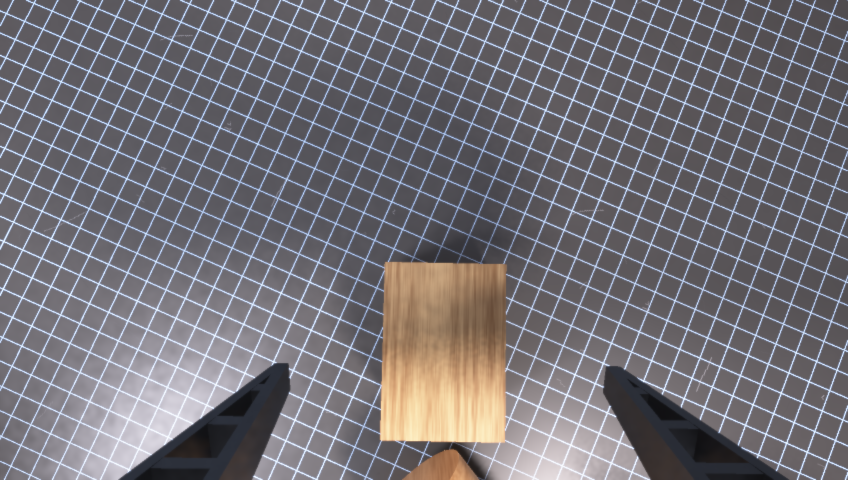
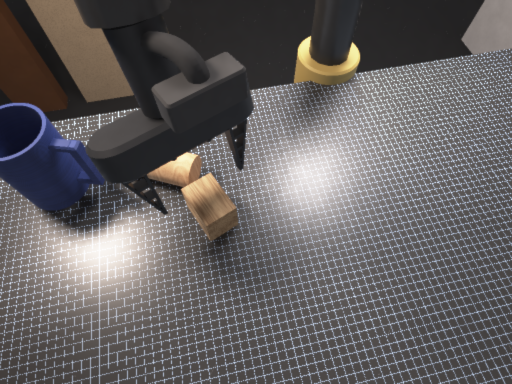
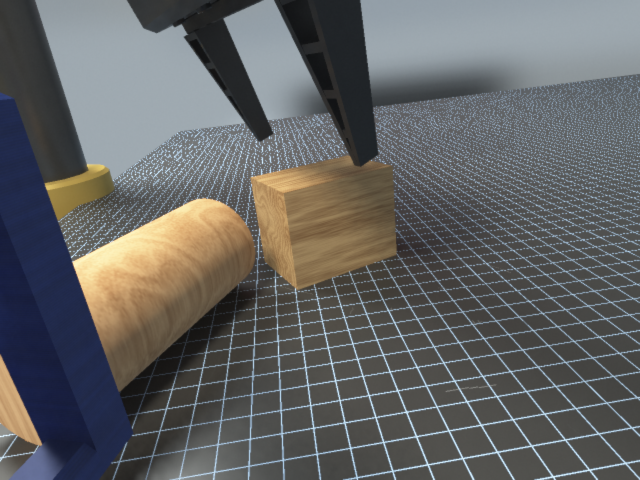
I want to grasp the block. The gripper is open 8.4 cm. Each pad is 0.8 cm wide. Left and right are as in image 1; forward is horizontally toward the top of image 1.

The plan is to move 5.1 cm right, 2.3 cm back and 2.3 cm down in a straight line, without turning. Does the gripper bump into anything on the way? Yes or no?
Yes
